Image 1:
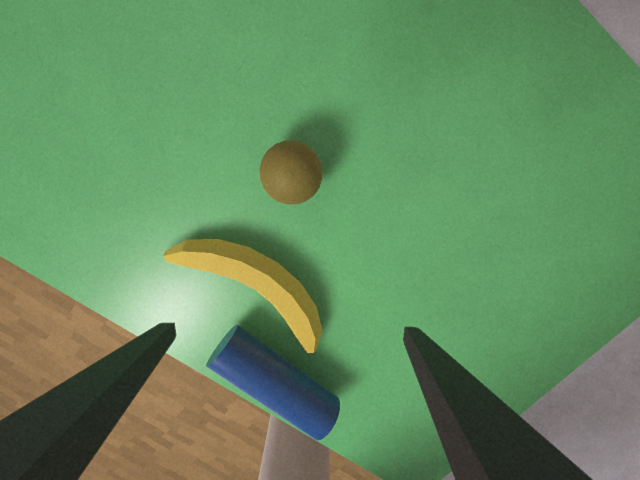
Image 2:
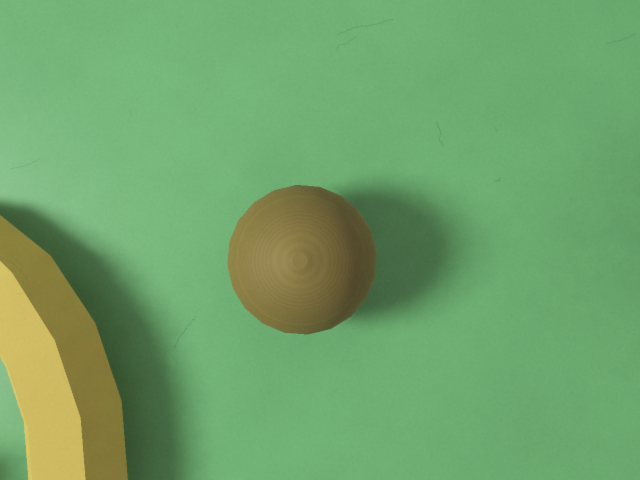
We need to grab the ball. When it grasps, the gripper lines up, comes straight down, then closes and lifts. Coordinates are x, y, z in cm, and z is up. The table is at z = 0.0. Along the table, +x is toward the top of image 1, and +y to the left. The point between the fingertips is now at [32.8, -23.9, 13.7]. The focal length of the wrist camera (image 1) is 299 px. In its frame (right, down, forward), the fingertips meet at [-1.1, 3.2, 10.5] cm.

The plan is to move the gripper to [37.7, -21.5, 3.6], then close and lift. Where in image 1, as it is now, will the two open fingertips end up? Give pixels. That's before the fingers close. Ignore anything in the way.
[201, 168] and [329, 171]

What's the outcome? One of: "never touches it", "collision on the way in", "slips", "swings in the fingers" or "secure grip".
slips
